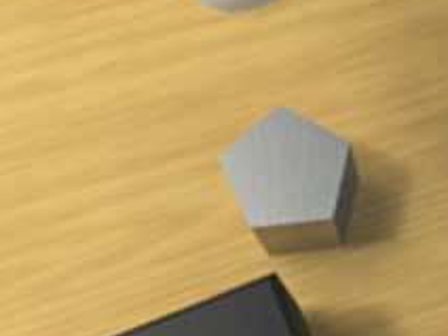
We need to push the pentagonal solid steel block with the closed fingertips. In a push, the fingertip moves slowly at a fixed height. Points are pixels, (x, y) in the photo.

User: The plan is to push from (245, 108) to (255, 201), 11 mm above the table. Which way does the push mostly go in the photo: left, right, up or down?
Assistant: down

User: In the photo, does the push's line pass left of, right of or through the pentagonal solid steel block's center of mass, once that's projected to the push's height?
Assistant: Left of it

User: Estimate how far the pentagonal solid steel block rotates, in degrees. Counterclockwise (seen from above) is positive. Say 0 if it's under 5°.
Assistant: 36
